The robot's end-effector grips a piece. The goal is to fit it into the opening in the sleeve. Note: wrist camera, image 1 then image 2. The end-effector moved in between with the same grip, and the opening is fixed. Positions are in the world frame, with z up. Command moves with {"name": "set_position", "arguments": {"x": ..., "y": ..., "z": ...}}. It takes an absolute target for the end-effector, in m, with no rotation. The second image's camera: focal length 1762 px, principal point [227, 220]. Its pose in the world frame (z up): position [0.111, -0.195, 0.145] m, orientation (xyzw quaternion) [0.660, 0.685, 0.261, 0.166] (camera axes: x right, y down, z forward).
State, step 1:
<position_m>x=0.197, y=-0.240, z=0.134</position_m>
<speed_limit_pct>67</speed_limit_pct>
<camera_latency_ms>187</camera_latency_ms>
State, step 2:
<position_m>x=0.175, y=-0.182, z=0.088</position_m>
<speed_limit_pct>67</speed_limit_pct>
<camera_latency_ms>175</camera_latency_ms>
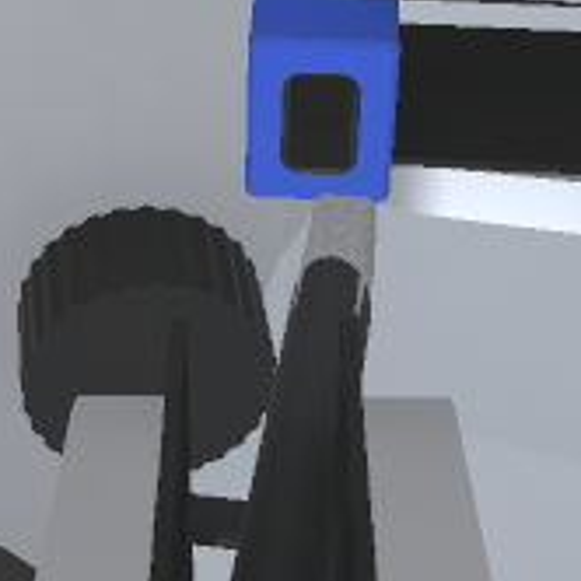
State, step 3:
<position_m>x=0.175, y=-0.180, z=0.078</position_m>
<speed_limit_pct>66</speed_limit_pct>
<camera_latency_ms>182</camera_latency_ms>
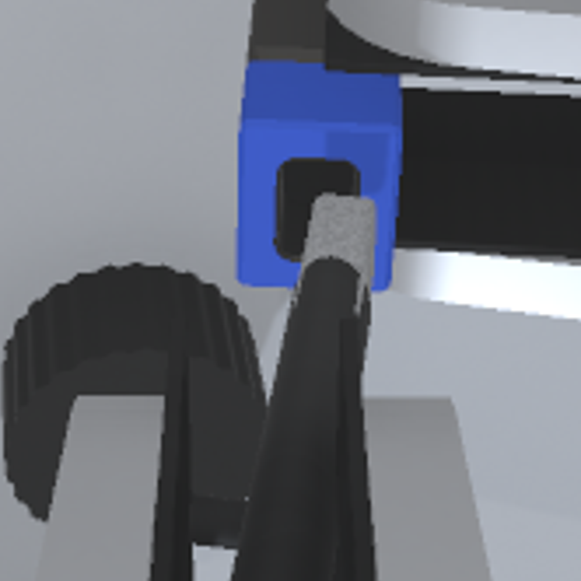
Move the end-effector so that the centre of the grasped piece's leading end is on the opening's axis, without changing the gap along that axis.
{"name": "set_position", "arguments": {"x": 0.176, "y": -0.182, "z": 0.078}}
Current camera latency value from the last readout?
182 ms
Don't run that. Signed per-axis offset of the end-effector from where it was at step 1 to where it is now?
x=-0.022, y=0.060, z=-0.056
